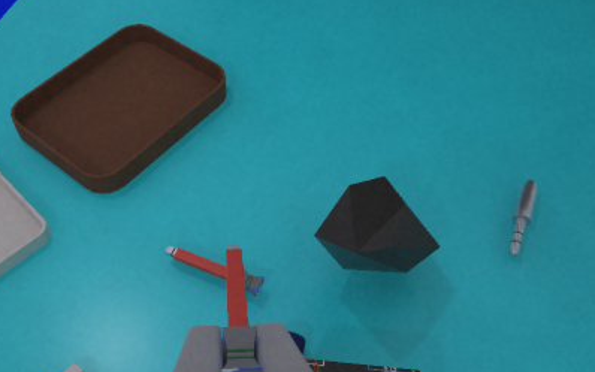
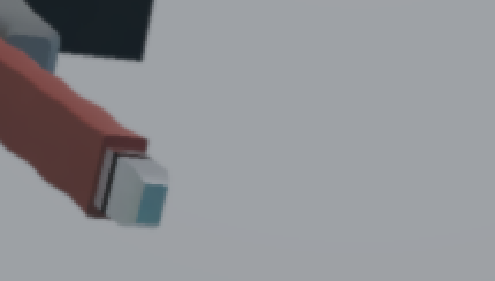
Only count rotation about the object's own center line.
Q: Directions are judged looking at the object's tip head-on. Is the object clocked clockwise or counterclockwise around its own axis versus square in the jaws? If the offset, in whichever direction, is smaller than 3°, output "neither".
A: neither
